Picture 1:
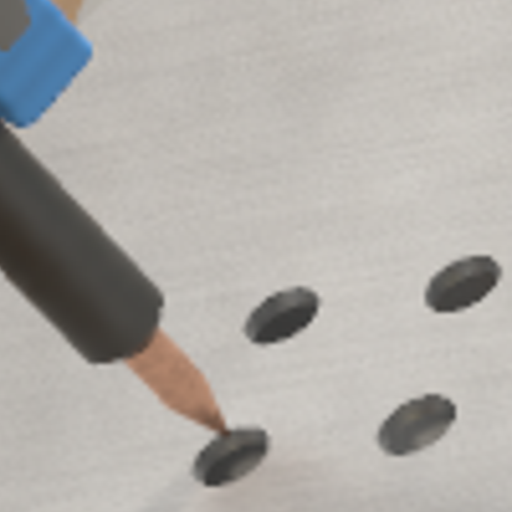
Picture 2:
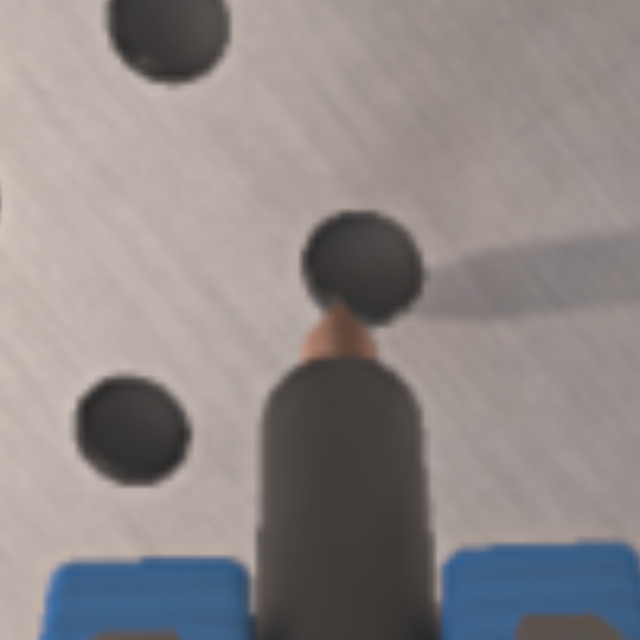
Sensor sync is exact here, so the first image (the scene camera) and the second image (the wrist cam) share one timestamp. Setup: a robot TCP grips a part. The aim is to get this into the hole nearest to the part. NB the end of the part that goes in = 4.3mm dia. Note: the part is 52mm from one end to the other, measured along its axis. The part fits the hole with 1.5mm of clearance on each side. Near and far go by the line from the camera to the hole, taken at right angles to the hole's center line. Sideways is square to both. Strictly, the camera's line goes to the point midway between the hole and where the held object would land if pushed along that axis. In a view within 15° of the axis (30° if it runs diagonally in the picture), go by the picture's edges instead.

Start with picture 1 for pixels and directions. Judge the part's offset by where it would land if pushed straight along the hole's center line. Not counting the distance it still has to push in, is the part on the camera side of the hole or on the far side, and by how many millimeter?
On the far side, 2.7 mm.
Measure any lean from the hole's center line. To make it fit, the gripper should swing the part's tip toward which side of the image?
Left
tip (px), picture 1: [227, 435]
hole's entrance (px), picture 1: [231, 456]
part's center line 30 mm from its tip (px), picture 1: [22, 218]
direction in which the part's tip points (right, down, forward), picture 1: [0.53, 0.70, 0.48]
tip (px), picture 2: [337, 307]
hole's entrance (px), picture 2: [362, 269]
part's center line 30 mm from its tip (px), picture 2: [346, 558]
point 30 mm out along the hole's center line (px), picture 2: [253, 469]
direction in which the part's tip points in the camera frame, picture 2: [-0.07, -0.45, 0.89]
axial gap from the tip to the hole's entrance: 0.2 mm
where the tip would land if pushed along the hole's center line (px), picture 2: [338, 306]
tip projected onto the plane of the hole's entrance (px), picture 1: [228, 437]
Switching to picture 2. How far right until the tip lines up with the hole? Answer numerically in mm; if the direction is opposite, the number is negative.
0.2
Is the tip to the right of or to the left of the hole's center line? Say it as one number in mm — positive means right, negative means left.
-0.2
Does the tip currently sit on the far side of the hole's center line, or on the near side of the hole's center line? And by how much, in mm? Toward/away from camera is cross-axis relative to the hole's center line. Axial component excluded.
far side, 2.7 mm
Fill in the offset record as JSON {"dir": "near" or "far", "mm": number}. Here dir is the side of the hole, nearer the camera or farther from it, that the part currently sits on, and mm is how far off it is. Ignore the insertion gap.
{"dir": "far", "mm": 2.7}
